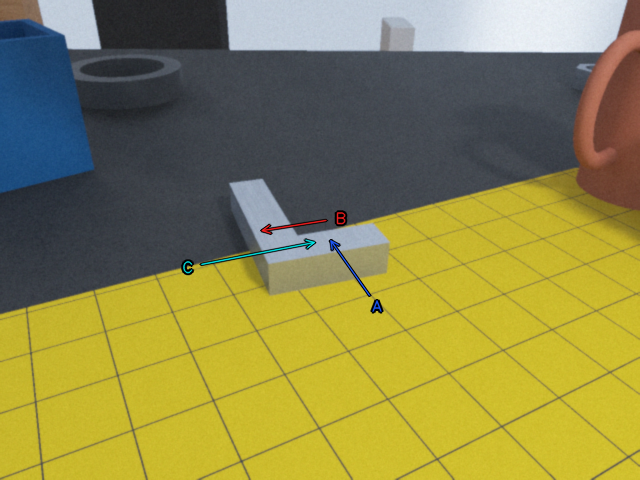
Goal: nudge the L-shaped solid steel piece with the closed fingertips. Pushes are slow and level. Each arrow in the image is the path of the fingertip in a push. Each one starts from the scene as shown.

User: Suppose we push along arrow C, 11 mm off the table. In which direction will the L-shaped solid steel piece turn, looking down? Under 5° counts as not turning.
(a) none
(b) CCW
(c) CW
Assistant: b

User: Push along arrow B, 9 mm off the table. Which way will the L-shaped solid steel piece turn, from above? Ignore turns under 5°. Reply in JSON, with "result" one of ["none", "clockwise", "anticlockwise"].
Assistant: {"result": "anticlockwise"}
